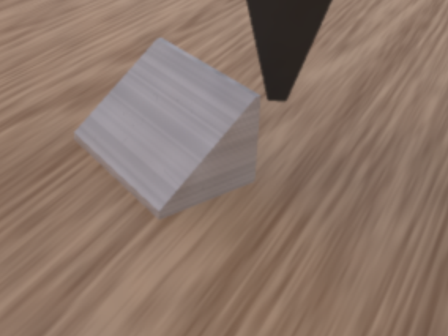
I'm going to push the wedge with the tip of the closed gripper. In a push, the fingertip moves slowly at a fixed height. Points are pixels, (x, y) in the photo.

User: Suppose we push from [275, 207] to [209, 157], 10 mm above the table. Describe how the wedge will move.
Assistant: It slides along with almost no turn.
